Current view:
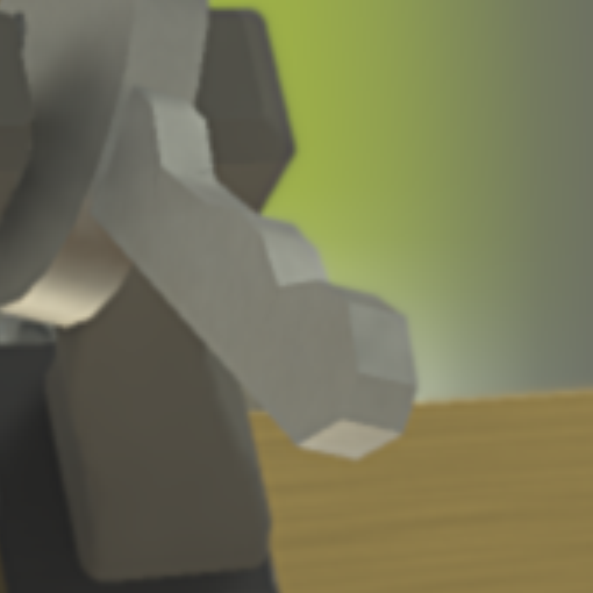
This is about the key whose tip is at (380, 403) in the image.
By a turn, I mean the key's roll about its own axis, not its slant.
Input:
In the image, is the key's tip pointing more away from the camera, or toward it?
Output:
Toward

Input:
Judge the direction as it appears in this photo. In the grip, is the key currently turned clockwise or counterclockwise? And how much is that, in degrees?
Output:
Clockwise, 16°
